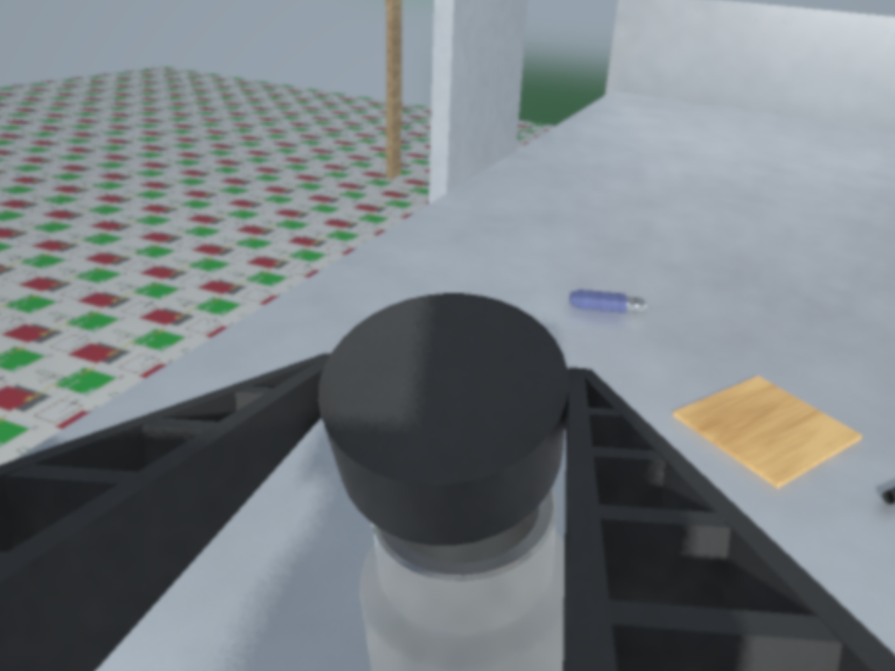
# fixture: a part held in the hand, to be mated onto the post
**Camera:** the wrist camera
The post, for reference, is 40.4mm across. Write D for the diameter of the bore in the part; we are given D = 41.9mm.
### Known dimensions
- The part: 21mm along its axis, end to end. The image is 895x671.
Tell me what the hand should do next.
Tilt the part's tail end 2° right and 13° away from the camera, pivoting on its leading end. Shift the part 2.3 mm right and 1.6 mm toward the camera. Then slide it straight on.
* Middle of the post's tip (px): (465, 501)
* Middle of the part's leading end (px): (452, 441)
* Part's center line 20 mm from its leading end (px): (445, 379)
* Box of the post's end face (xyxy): [375, 442, 552, 574]
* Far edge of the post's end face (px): (462, 442)
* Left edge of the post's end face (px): (375, 506)
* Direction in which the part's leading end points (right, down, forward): [0.00, 0.72, 0.69]
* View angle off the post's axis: 44°
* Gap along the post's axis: 15.7 mm
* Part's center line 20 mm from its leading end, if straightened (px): (448, 363)
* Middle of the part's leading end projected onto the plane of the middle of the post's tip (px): (454, 496)
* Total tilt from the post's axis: 14°
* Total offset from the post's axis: 2.8 mm
